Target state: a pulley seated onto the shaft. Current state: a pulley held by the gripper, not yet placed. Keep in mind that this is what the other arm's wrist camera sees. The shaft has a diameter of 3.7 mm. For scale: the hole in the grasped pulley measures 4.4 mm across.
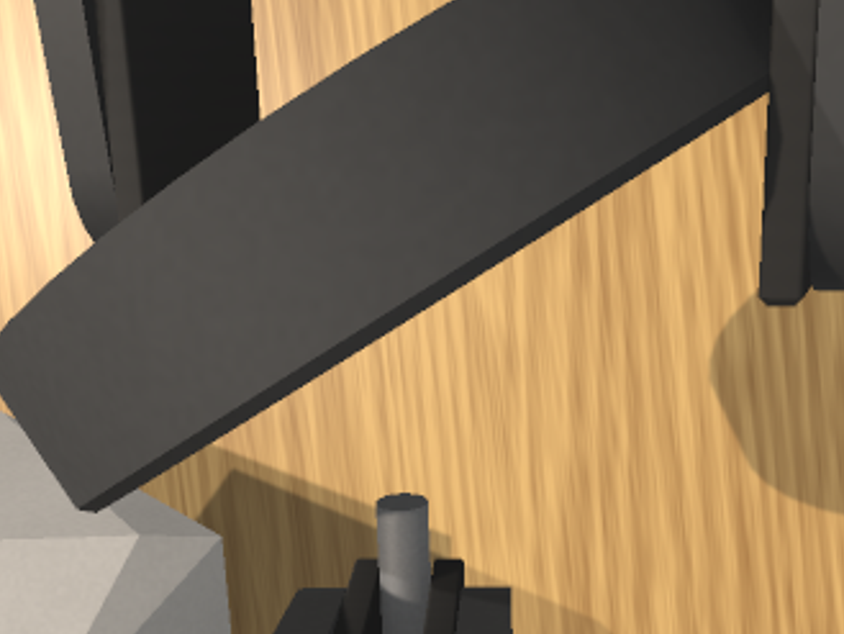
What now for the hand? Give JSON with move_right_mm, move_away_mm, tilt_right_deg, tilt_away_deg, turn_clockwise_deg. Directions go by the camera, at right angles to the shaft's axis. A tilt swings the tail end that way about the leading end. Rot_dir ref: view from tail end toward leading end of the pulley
{"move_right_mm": -3.1, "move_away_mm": 1.0, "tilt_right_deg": 30, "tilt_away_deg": -10, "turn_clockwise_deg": 0}
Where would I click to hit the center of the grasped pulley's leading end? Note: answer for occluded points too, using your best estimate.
(438, 296)
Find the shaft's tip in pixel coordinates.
(401, 501)
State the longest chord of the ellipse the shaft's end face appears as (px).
52 px
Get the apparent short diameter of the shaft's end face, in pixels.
18 px
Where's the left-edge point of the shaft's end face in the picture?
(375, 502)
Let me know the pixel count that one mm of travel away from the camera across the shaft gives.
4.7
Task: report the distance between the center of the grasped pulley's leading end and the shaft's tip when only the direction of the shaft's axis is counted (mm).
15 mm
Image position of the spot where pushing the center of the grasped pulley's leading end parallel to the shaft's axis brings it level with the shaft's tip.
(445, 505)
